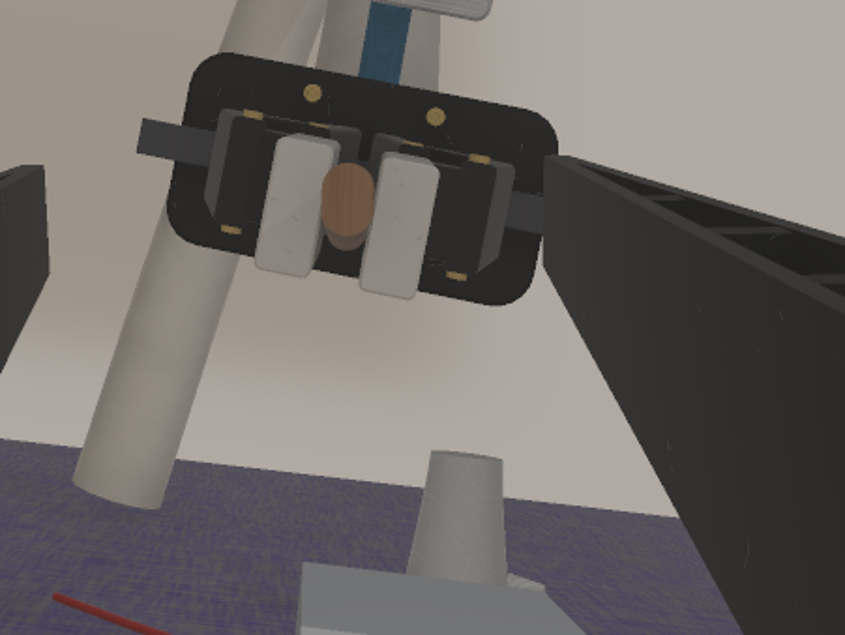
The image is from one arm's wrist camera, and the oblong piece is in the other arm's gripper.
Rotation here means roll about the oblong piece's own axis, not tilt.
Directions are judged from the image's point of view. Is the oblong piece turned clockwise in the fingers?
No
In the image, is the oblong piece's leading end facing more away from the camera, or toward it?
Toward
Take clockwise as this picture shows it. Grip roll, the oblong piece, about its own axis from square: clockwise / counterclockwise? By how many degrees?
Counterclockwise, 8.3 degrees
